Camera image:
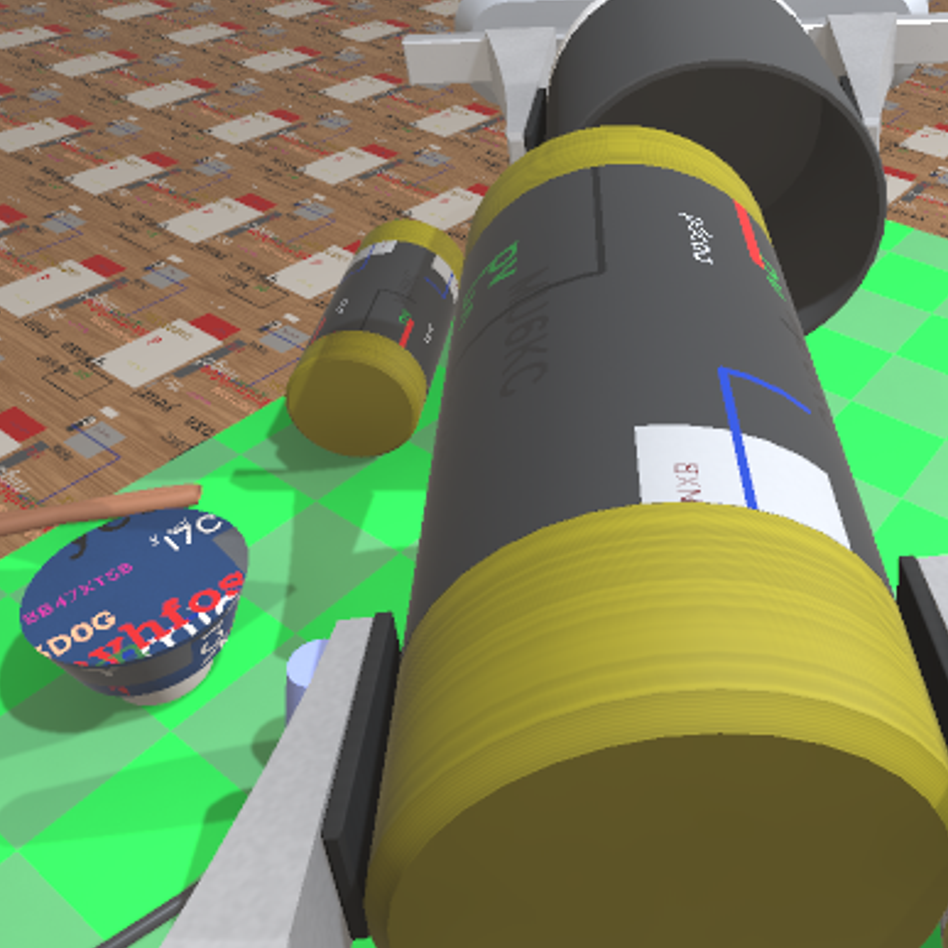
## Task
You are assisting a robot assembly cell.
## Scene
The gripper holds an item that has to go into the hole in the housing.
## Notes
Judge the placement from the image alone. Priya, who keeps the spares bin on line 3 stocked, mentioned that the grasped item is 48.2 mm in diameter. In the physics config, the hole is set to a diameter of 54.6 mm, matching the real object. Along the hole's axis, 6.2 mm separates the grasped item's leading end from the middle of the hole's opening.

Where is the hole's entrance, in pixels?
(718, 223)
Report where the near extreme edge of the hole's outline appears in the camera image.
(695, 69)
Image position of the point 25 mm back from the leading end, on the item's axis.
(626, 347)
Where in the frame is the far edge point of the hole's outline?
(738, 356)
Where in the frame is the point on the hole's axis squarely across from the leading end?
(723, 241)
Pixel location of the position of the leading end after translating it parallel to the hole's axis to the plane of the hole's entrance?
(617, 241)
